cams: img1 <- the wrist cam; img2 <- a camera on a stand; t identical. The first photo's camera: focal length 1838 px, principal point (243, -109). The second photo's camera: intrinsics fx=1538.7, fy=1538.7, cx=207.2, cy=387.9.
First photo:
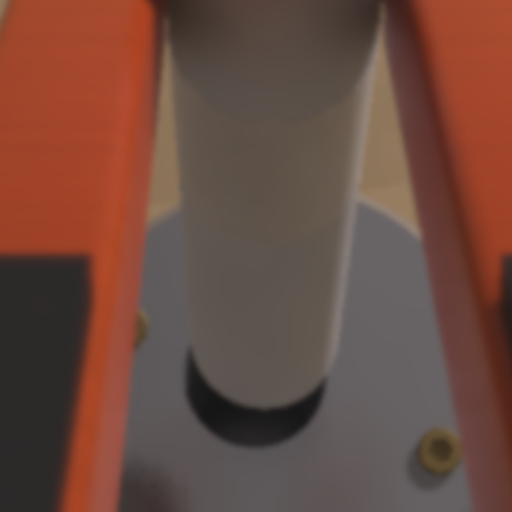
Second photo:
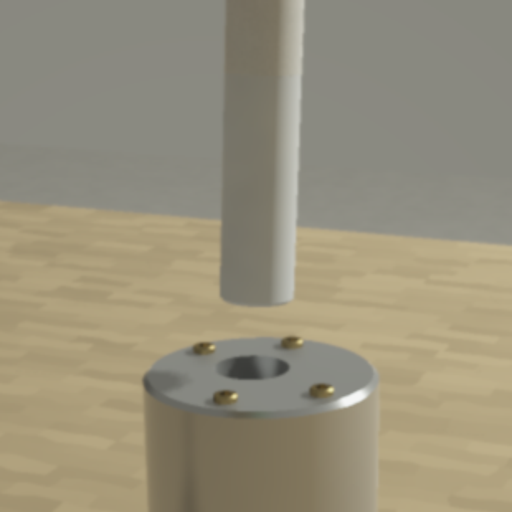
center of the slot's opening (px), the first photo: (254, 374)
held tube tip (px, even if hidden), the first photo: (264, 337)
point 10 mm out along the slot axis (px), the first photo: (255, 357)
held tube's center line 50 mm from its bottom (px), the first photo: (268, 184)
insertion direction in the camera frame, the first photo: [0.00, 0.45, 0.89]
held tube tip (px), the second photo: (256, 300)
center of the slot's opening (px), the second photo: (251, 367)
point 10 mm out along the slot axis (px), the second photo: (251, 331)
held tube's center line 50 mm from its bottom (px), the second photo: (261, 103)
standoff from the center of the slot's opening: 18.2 mm
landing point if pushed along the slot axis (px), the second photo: (257, 367)
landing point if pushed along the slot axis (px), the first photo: (262, 368)

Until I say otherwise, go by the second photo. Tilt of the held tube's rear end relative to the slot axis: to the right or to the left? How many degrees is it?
right, 2°

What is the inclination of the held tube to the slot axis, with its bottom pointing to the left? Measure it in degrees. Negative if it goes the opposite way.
2

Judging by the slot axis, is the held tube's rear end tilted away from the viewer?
yes

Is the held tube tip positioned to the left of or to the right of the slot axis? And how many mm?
right, 1.4 mm

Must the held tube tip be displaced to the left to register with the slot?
yes
